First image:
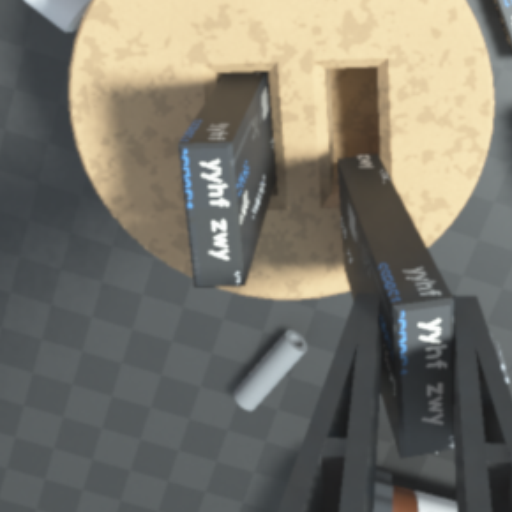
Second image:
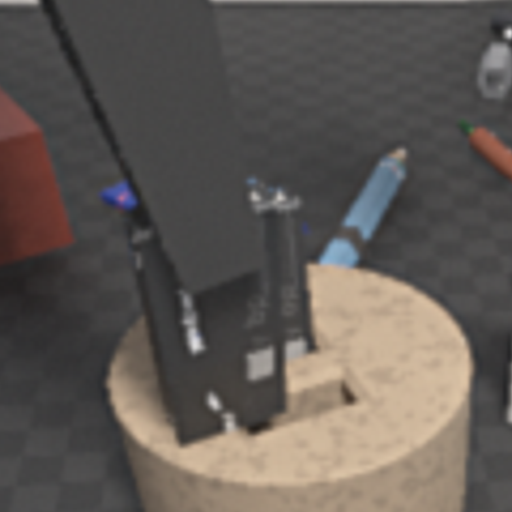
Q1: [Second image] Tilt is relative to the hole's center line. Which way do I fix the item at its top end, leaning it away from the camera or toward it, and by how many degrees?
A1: Away from the camera, 10°
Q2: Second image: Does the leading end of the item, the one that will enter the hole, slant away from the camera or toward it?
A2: away
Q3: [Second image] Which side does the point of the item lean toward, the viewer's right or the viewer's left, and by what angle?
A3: The viewer's left, 2°
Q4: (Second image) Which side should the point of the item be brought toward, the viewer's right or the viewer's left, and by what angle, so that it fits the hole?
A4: The viewer's right, 2°
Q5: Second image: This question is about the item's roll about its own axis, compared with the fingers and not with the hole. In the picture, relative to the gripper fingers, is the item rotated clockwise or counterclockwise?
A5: It's rotated counterclockwise.
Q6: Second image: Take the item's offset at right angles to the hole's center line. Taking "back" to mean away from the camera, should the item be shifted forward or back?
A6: back
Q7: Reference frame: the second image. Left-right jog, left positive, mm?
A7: -14.1 mm
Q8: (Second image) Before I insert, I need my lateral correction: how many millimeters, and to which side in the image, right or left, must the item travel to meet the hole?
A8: 14.1 mm, right
